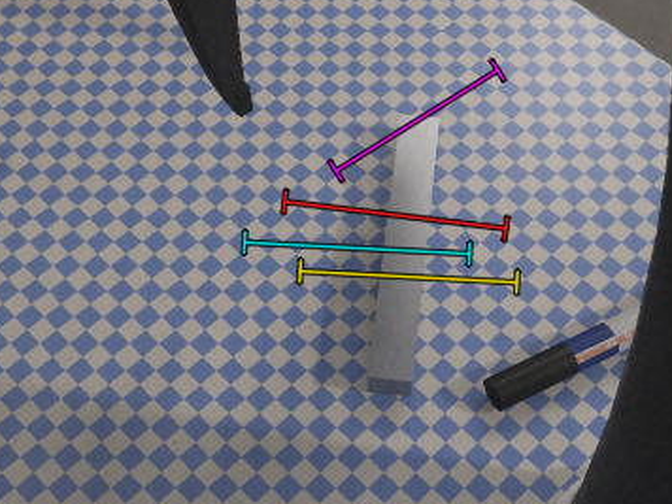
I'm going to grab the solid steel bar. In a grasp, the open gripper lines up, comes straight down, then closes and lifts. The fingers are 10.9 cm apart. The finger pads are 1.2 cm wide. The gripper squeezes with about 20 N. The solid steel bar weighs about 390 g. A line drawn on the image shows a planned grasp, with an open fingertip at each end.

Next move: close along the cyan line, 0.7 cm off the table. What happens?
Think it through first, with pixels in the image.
Open fingertips: [244, 242] and [469, 253]
Way in: clear.
The fingers overlap it by 1.0 cm from their tips.
Width at the pads: 1.9 cm
Once gripped, the pads press on it head-on.
Weight: about 390 g
Center of mass: [405, 247], 0.1 cm horizontally from the middle of where it's gripped
The pads can hold that.
Answer: It's held firmly, and lifts cleanly.
